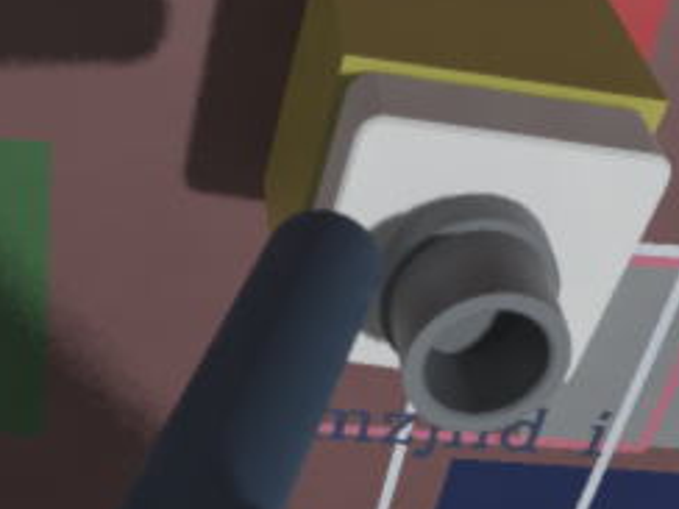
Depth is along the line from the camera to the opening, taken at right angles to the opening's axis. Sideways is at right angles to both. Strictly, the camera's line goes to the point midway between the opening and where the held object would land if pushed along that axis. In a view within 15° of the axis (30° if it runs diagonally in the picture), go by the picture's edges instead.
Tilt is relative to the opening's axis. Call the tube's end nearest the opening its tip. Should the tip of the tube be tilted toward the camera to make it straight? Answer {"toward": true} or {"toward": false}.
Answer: {"toward": true}
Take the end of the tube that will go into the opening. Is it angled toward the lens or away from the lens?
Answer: Away from the lens
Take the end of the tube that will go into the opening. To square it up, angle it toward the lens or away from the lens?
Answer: Toward the lens
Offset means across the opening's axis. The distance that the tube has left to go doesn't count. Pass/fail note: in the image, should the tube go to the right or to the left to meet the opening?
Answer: To the right
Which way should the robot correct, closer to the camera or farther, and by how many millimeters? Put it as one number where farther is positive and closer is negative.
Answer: +31.3 mm
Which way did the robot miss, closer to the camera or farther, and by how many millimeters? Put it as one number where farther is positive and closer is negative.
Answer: -31.3 mm
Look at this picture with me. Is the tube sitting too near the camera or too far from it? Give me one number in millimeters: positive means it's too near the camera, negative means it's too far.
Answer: +31.3 mm
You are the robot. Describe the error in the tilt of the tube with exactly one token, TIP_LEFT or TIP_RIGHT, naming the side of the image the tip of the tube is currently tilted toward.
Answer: TIP_RIGHT
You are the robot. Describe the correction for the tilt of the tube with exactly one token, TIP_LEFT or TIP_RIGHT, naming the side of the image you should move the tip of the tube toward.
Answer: TIP_LEFT
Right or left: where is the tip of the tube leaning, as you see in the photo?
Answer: right
